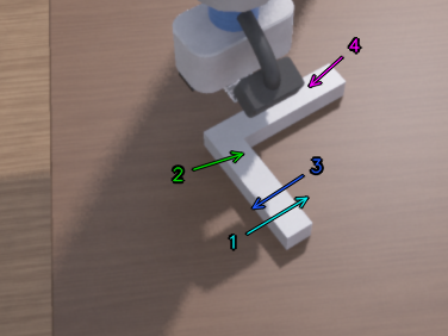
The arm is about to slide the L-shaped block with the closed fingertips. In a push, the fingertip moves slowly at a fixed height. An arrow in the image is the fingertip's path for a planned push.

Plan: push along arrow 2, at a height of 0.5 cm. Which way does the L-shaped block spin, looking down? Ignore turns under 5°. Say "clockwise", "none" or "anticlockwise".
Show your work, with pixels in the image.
The push goes from (193, 169) to (242, 154).
In the image, it goes mostly right.
The center of mass is at (271, 145).
The push's line passes through the center of mass.
Pushing right, through the center of mass, slides it with almost no turn.
Answer: none
